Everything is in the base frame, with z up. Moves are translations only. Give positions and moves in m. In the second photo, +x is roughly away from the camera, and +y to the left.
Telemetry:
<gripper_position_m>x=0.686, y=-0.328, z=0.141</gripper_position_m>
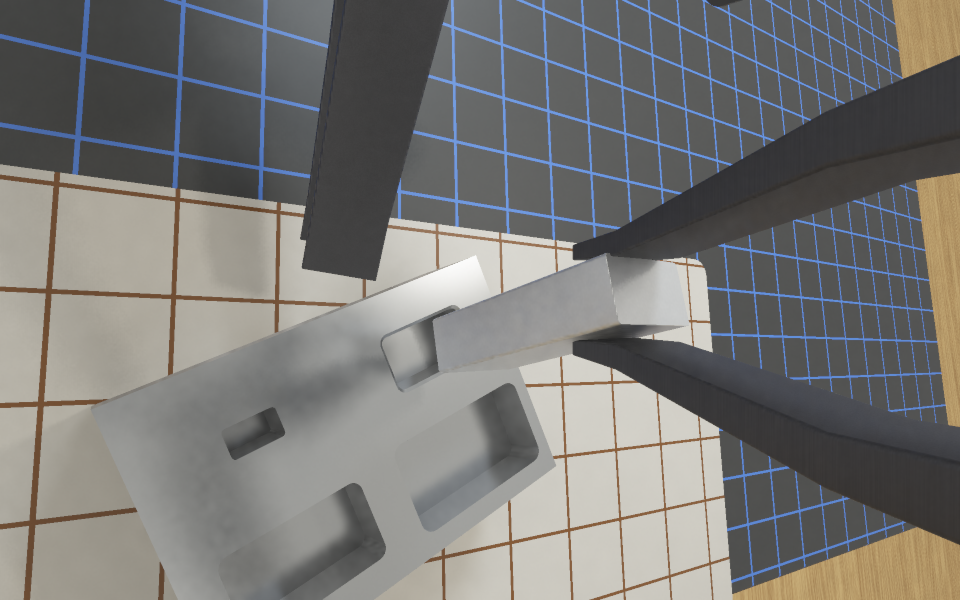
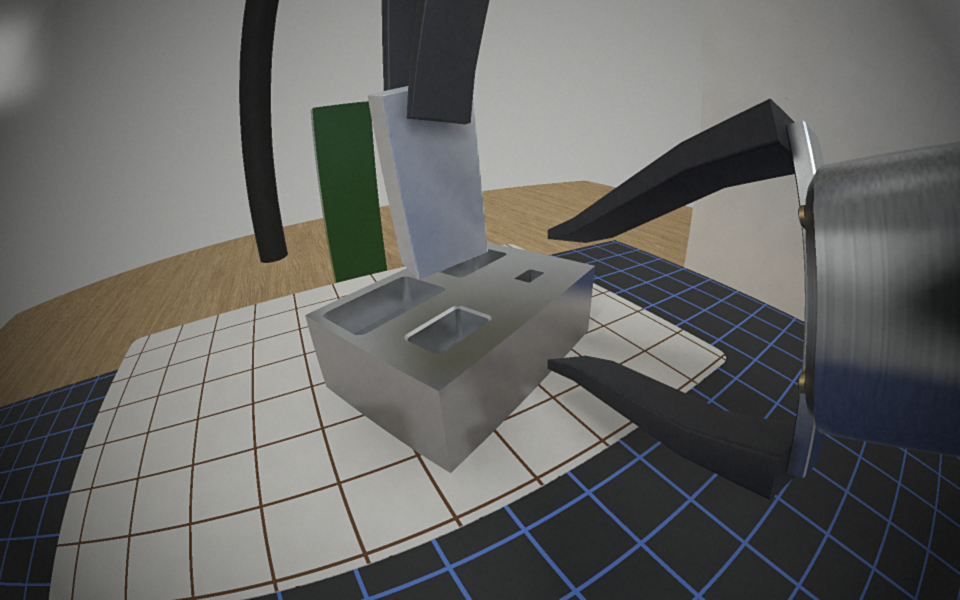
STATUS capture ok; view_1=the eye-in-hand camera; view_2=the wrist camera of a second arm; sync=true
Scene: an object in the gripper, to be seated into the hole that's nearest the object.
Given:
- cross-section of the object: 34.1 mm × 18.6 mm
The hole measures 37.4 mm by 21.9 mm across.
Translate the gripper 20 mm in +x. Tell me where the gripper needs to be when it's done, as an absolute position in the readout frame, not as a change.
x=0.706, y=-0.328, z=0.141
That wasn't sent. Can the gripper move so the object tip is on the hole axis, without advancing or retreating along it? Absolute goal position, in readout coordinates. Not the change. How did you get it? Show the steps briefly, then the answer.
Now at x=0.686, y=-0.328, z=0.141
Move by x=-0.002, y=0.000, z=0.000
x: 0.686 - 0.002 = 0.684
y: -0.328 + 0.000 = -0.328
z: 0.141 + 0.000 = 0.141
So: x=0.684, y=-0.328, z=0.141
